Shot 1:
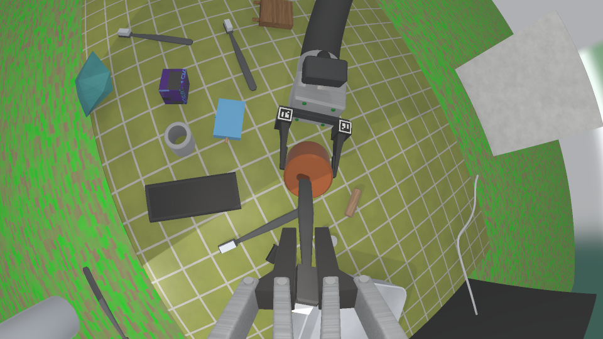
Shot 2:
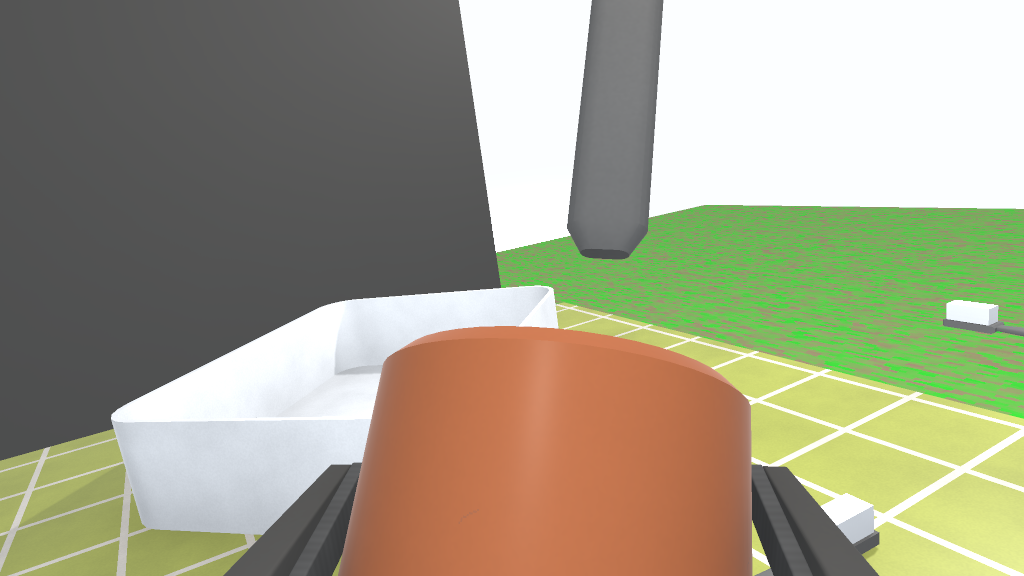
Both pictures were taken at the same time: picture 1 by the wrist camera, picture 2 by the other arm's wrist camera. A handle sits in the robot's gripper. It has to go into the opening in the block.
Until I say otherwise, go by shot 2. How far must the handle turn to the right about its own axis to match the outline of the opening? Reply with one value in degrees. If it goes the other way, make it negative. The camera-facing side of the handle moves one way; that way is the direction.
-4

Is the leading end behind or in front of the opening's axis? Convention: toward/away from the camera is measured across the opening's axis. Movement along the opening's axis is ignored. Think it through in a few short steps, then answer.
Shot 2: leading end at (604, 254), opening at (597, 388)
Shot 1: leading end at (305, 180), opening at (303, 178)
Let g be the gap along the axis, d the offset away from shot 2's camera, and s the offset to the right in shot 2
s ≈ -0.6 mm
In shot 2 it looks 19.8 mm out along the axis: 0.97 g - 0.26 d = 19.8
In shot 1 it looks 2.5 mm out along the axis: 0.45 g + 0.88 d - 0.17 s = 2.5
Solving: g = 18.6 mm, d = -6.8 mm
Final answer: In front

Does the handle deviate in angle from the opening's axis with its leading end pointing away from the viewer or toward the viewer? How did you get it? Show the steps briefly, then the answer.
Leading end at (604, 254)
30 mm back along its center line: (619, 83)
If it were straight, that would be at (618, 92)
The difference has a component of 8.9 px toward the viewer
At about 4.14 px/mm, that's 8.9 / 4.14 = 2.1 mm
Its rear end leans asin(2.1 / 30) = 4° that way, so its leading end points away from the viewer
Final answer: Away

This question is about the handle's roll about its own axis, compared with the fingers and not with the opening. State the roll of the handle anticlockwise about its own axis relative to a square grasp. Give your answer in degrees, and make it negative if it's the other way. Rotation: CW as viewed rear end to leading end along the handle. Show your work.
Across its leading end, its midline runs from (580, 253) to (629, 255)
Square in the fingers, that would run from (580, 250) to (628, 258)
So it's rolled about 18° clockwise
Final answer: -18

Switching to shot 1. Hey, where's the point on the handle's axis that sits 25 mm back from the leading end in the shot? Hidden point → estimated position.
(305, 192)

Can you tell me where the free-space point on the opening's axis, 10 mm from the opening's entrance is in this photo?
(303, 182)

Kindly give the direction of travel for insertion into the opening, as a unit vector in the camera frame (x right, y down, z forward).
[0.02, -0.42, 0.91]

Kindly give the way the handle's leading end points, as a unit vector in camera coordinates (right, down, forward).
[0.01, -0.35, 0.94]

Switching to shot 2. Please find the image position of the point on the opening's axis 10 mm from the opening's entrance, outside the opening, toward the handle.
(602, 325)

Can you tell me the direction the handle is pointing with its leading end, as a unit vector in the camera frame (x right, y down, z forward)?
[-0.13, 0.94, -0.31]

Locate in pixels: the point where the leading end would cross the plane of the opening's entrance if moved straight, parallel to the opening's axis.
(594, 375)

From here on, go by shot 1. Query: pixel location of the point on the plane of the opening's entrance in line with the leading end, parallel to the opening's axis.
(305, 172)

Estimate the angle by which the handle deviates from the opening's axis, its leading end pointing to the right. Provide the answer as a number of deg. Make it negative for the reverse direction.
-1

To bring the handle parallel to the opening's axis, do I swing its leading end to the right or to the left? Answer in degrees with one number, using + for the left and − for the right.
-1
